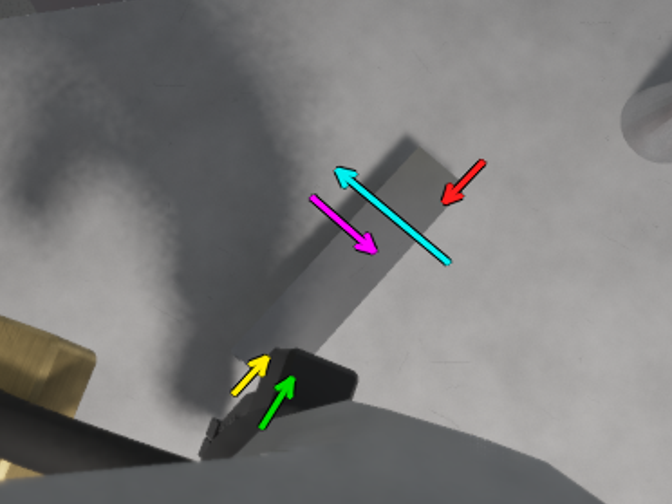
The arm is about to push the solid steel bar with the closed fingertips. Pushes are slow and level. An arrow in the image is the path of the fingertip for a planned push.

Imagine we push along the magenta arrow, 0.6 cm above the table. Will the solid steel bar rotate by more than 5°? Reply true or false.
true
